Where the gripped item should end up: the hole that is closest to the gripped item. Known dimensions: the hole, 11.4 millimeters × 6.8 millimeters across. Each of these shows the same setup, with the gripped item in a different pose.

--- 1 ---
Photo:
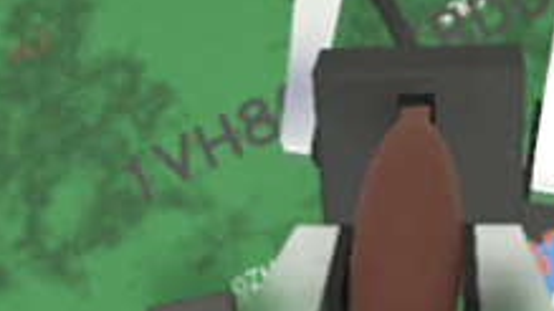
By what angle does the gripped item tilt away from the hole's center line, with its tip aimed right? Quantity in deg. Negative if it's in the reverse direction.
0

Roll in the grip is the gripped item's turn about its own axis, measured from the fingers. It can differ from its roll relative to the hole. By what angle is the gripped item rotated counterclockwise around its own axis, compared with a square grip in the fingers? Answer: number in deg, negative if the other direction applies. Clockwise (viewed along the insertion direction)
0

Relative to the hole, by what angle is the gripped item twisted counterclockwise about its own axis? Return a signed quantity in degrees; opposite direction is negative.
0

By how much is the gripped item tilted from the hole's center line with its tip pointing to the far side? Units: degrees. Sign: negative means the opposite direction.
0

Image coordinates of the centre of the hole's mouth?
(417, 120)

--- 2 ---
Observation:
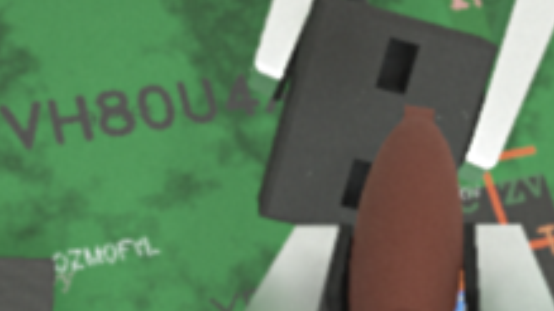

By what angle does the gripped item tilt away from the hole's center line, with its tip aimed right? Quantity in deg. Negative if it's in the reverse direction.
+12

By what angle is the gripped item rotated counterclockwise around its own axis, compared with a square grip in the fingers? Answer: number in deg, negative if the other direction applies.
-9

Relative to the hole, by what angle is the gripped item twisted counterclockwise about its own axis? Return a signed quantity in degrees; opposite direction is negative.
+10

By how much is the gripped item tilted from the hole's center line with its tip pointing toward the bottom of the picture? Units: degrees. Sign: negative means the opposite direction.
-9

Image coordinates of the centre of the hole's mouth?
(397, 66)

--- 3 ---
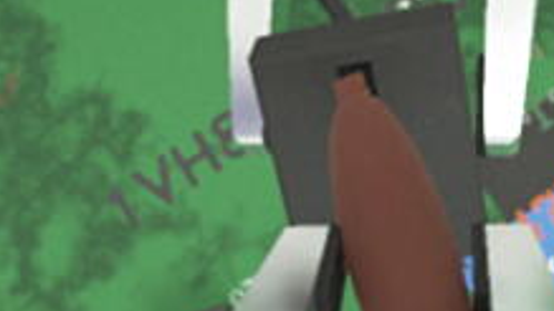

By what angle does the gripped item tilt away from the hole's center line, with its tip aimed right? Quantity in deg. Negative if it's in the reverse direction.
-11

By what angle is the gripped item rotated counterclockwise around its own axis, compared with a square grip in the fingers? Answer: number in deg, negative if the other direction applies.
+16

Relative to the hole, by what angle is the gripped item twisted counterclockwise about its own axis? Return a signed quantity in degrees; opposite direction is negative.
+10

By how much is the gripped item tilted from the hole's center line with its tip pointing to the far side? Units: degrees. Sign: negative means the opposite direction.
-9

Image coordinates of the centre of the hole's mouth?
(358, 91)

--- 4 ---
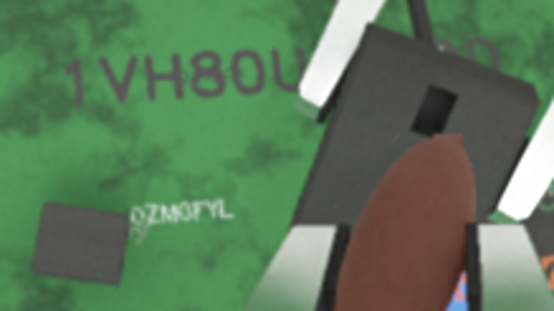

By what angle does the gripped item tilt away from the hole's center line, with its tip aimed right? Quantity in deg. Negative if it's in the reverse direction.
+9

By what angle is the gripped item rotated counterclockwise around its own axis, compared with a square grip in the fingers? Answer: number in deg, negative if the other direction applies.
0

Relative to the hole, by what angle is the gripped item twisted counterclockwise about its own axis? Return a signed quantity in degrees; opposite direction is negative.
+23

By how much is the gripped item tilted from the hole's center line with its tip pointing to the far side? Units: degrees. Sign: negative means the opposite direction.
+4

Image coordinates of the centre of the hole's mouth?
(434, 112)

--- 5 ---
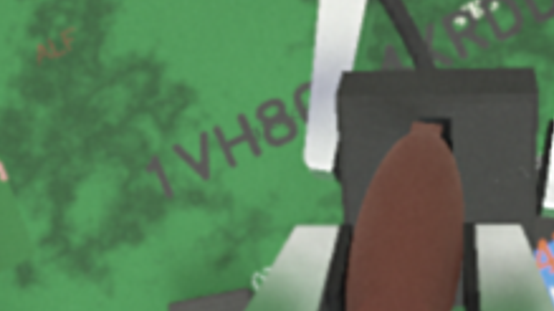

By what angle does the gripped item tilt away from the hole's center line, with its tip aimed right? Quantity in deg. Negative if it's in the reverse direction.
+2

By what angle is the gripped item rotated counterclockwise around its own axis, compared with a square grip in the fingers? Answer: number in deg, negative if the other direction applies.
-7

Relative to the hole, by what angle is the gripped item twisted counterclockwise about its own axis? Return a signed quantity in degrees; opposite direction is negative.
-7

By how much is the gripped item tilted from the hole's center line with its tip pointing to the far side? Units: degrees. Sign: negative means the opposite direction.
+6

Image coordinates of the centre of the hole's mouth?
(435, 143)

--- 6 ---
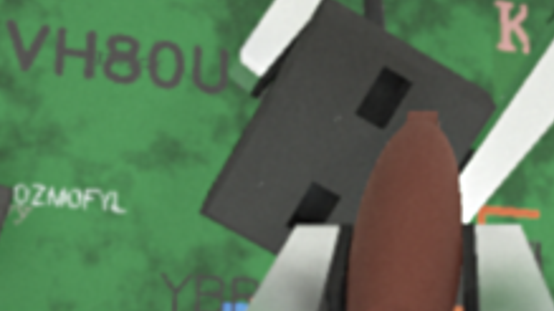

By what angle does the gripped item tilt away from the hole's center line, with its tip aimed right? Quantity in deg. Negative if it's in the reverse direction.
+7

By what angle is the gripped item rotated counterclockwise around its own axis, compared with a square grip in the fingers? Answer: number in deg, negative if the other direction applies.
0

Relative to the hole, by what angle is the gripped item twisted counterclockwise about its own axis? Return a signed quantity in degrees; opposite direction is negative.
+34

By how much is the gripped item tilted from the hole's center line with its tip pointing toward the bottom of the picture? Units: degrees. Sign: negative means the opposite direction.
-7

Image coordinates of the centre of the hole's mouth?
(383, 98)

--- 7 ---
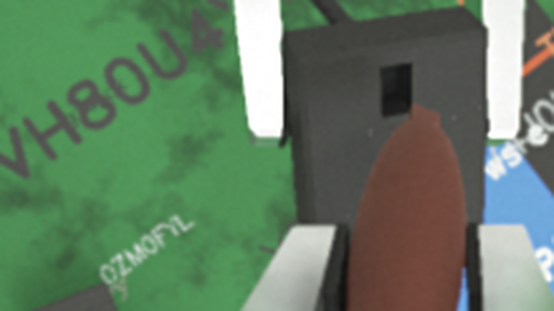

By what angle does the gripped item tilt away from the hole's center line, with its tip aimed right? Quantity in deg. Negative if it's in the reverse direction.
+21

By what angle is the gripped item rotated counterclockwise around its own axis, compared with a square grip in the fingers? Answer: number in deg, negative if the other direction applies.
-24

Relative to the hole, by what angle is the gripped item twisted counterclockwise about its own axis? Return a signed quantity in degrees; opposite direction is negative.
-24

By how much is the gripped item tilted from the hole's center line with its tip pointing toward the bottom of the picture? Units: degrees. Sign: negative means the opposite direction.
+4

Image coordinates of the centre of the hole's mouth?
(396, 90)

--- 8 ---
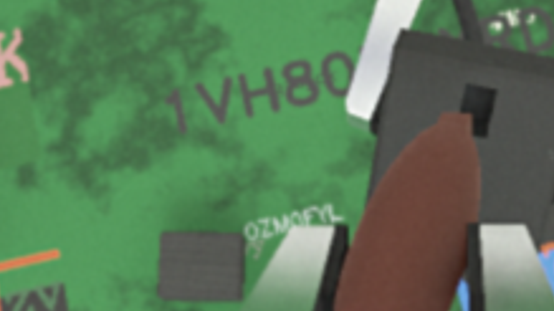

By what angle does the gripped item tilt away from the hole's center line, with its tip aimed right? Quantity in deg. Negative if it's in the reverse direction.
+5

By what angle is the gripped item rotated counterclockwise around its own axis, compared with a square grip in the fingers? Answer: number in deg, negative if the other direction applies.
0

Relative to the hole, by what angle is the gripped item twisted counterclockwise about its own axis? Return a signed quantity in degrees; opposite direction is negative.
+12

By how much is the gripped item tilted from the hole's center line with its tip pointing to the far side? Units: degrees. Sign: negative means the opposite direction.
0

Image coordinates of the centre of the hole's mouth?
(476, 111)
